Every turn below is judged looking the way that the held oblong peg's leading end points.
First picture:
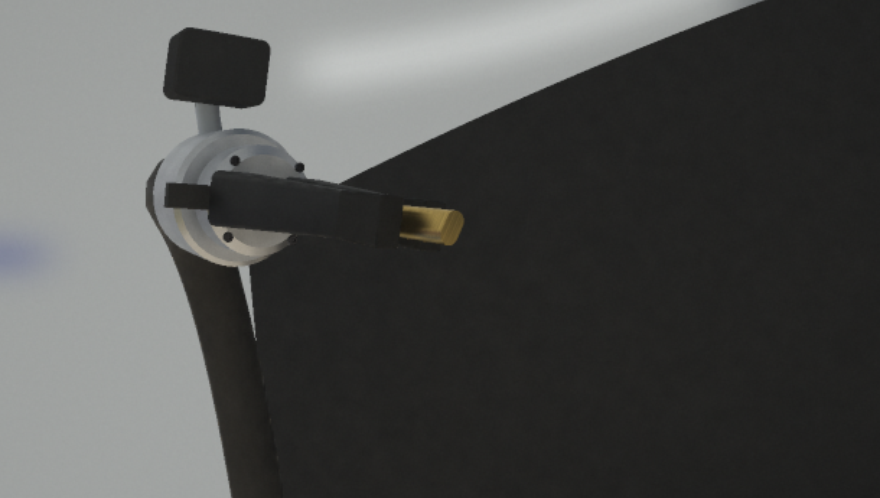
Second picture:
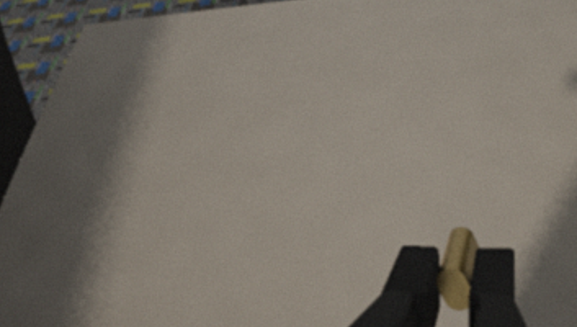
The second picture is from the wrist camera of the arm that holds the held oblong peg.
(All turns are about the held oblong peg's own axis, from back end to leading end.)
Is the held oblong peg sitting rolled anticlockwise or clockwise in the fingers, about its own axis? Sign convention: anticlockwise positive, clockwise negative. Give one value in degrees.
23
